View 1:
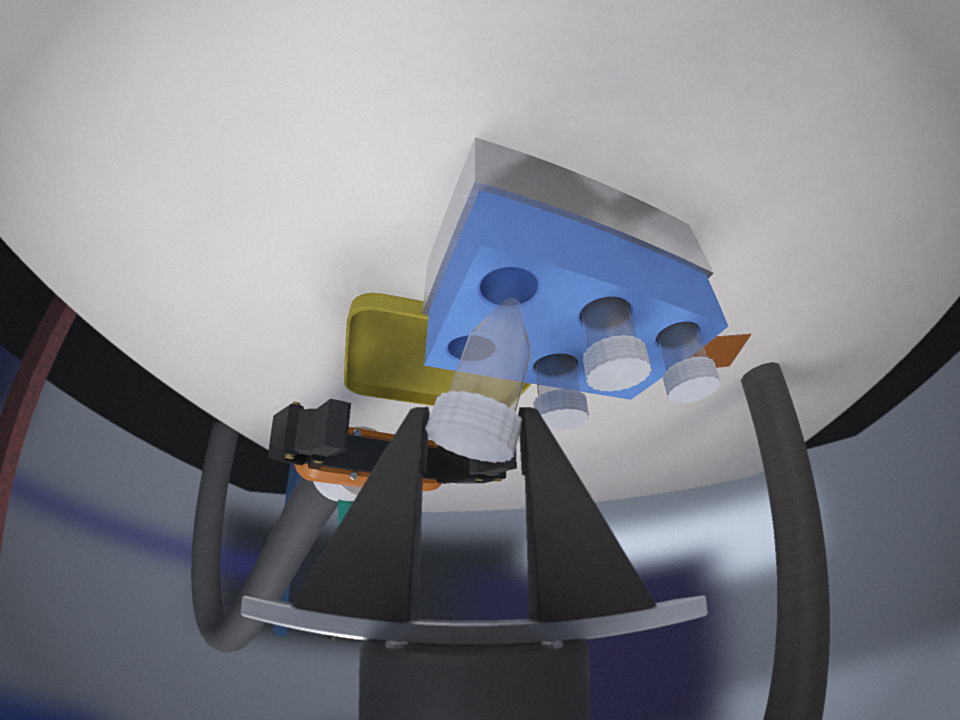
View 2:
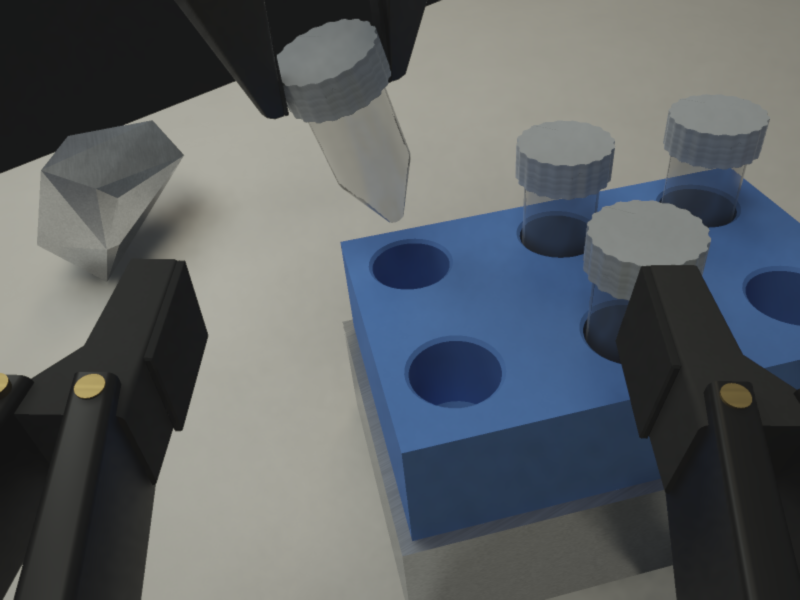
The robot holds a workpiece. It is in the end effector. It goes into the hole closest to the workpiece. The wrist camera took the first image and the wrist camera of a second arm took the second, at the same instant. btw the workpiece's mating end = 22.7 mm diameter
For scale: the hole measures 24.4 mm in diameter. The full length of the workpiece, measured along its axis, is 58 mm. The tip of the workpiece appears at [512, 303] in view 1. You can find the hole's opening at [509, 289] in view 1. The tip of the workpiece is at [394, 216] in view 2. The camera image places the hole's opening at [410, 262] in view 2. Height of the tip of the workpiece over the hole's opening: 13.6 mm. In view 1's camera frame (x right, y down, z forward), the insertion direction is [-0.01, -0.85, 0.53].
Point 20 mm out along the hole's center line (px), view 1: [511, 328]
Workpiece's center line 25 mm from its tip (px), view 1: [496, 357]
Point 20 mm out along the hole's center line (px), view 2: [406, 208]
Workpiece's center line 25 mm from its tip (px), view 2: [367, 153]
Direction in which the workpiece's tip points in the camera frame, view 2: [0.30, 0.62, 0.72]
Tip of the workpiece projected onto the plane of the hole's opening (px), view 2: [398, 251]
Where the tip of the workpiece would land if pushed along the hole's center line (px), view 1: [510, 277]
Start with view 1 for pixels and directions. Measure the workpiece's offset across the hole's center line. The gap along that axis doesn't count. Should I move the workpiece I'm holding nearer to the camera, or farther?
I should move it farther.
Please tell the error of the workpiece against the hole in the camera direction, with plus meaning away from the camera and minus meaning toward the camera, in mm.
-7.4 mm
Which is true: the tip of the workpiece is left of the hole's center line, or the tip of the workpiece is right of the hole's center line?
Right
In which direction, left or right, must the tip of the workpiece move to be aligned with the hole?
Left
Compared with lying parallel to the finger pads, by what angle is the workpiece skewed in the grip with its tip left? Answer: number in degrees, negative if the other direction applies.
-16
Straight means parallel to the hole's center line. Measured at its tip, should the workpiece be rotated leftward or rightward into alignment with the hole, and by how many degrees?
Leftward, 16°
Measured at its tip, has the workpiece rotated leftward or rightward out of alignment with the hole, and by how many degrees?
Rightward, 16°
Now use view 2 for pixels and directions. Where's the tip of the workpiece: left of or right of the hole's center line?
Left
